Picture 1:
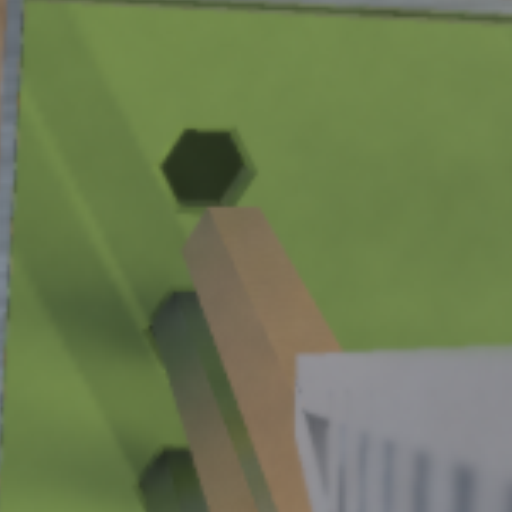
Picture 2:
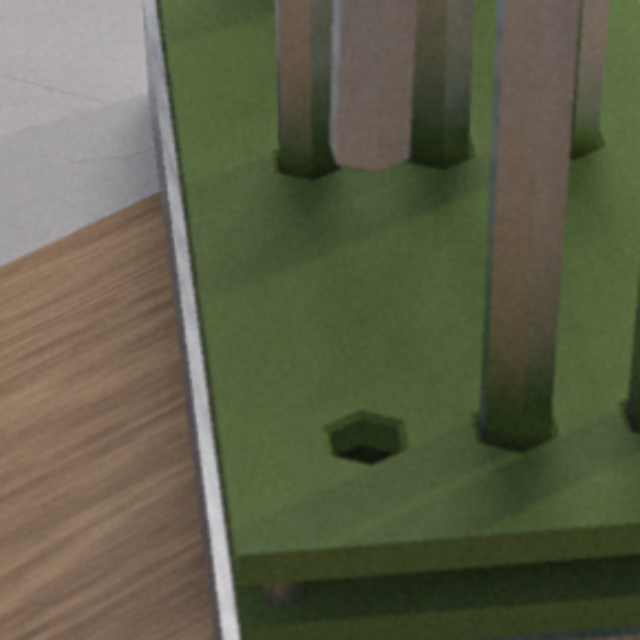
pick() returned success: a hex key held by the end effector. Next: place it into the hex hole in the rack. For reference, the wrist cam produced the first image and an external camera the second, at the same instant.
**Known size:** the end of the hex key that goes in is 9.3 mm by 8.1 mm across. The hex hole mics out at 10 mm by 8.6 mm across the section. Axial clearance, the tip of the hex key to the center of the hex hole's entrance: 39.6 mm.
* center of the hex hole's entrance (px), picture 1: (205, 169)
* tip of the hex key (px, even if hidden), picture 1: (231, 248)
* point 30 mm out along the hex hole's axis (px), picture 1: (239, 227)
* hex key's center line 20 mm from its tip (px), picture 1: (261, 311)
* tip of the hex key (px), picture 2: (369, 154)
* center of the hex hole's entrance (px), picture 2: (365, 437)
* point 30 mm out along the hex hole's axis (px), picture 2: (366, 221)
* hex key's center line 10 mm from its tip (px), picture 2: (372, 71)
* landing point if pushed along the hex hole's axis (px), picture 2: (367, 446)
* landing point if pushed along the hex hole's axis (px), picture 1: (188, 169)
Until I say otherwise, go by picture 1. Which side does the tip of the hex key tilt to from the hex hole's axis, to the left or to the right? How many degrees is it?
0°
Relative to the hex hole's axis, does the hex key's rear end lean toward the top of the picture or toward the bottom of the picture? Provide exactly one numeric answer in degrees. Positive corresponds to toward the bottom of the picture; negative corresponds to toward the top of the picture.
+2
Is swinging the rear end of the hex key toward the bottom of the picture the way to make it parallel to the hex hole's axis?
no
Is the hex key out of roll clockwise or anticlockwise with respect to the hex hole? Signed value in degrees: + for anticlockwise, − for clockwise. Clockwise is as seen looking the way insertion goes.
+3
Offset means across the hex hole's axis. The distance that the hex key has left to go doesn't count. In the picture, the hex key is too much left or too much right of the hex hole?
Too much left
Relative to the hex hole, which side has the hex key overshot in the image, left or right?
Left
